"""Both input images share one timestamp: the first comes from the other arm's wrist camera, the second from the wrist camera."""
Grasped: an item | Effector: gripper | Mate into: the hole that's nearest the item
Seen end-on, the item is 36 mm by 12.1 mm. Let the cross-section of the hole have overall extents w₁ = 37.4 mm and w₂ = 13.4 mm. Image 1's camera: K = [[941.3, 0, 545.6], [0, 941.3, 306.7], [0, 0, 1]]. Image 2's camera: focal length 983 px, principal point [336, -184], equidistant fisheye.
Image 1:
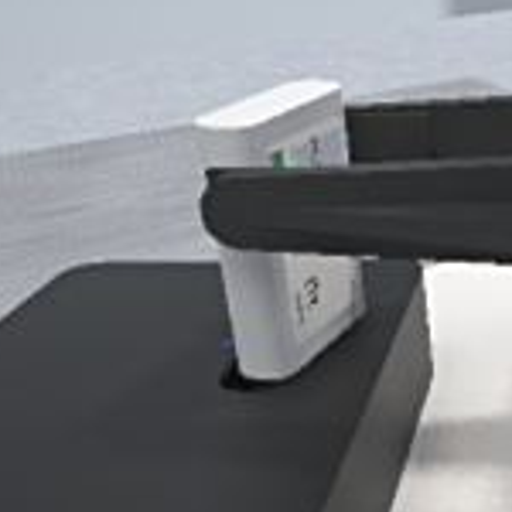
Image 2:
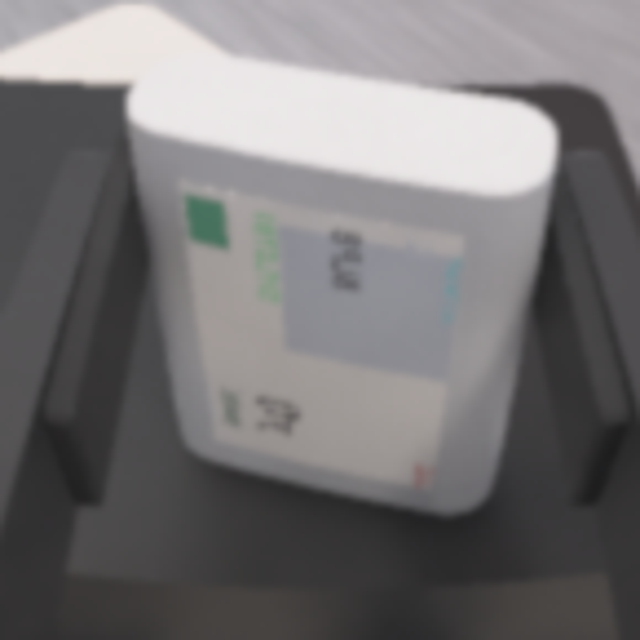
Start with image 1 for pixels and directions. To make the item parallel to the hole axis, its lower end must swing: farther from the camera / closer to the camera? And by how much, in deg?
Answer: 0°

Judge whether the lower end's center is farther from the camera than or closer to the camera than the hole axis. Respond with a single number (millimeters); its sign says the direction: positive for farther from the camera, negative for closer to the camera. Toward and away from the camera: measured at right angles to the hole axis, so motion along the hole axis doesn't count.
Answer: -3.2

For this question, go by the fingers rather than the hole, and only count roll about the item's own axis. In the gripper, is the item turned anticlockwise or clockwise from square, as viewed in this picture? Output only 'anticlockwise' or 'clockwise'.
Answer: clockwise

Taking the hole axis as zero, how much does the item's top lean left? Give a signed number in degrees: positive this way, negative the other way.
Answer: -1

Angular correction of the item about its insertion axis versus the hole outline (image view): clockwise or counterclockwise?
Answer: counterclockwise

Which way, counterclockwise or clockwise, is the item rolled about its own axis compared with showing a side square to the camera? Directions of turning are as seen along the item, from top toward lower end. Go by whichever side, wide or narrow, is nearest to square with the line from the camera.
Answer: clockwise
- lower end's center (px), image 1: [306, 337]
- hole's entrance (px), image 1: [276, 344]
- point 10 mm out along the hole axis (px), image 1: [268, 301]
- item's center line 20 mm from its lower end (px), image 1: [293, 249]
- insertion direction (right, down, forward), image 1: [0.03, 0.90, 0.43]
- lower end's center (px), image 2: [336, 447]
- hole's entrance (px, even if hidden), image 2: [343, 409]
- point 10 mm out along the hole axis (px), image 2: [343, 359]
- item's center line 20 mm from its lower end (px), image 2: [336, 343]
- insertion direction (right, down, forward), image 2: [0.00, 0.94, 0.34]
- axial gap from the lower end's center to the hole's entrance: 1.9 mm
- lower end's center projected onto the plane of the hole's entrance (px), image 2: [336, 456]
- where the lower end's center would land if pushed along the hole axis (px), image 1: [307, 346]
